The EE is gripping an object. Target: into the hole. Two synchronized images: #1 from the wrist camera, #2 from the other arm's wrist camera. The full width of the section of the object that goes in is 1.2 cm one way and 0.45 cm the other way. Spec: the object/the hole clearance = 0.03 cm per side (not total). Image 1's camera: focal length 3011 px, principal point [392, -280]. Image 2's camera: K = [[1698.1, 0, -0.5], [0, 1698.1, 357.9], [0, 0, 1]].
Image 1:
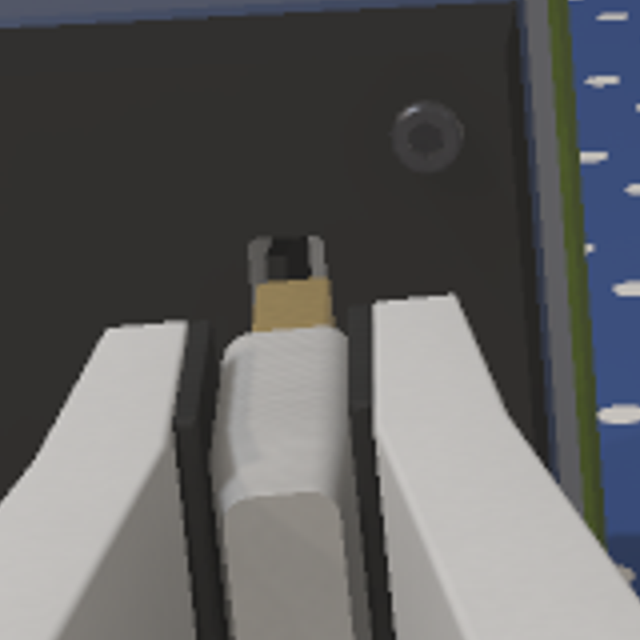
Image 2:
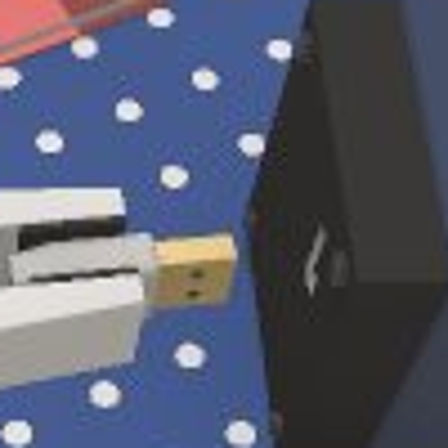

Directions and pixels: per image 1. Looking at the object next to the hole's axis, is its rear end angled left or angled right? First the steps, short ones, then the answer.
Tip at [302, 372]
30 mm back along its center line: [291, 571]
If it were straight, that would be at [229, 574]
The difference has a component of 56.8 px right
At about 19.26 px/mm, that's 56.8 / 19.26 = 2.9 mm
Its rear end leans asin(2.9 / 30) = 6° that way, so its tip points left
Final answer: right

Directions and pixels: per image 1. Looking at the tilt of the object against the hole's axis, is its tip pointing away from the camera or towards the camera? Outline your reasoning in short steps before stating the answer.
Tip at [302, 372]
30 mm back along its center line: [291, 571]
If it were straight, that would be at [229, 574]
The difference has a component of 23.3 px towards the camera
At about 18.1 px/mm, that's 23.3 / 18.1 = 1.3 mm
Its rear end leans asin(1.3 / 30) = 2° that way, so its tip points away from the camera
Final answer: away

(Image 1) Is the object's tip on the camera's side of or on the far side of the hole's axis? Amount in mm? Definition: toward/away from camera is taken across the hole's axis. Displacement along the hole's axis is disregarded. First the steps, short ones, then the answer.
Image 1: tip at [302, 372], hole at [292, 328]
Image 2: tip at [229, 268], hole at [316, 260]
Let g be the gap along the axis, d the offset away from image 1's camera, and s the offset to the right in image 1
s ≈ 1.6 mm
In image 1 it looks 2.2 mm out along the axis: 0.35 g + 0.94 d - 0.01 s = 2.2
In image 2 it looks 12.7 mm out along the axis: 0.97 g + 0.24 d - 0.04 s = 12.7
Solving: g = 13.9 mm, d = -2.8 mm
Final answer: camera's side, 2.8 mm

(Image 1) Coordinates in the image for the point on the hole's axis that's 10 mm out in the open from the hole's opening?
[272, 382]

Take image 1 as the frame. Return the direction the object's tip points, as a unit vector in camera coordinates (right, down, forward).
[-0.01, -0.13, 0.99]

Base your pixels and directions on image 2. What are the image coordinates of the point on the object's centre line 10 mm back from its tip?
[163, 275]

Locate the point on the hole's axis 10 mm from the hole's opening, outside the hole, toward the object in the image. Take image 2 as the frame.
[250, 260]

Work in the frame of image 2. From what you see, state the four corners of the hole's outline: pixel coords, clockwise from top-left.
[322, 223], [327, 251], [309, 296], [305, 268]

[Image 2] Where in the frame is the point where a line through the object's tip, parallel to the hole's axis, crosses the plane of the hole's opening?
[320, 267]

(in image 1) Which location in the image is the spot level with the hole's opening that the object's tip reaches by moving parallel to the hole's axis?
[328, 299]

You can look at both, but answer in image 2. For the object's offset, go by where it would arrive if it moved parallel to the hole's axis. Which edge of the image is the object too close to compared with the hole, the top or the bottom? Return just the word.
bottom

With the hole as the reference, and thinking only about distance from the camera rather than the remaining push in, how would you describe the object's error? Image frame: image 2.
Closer to the camera than the target

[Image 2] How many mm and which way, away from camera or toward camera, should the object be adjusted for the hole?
3.0 mm away from the camera.
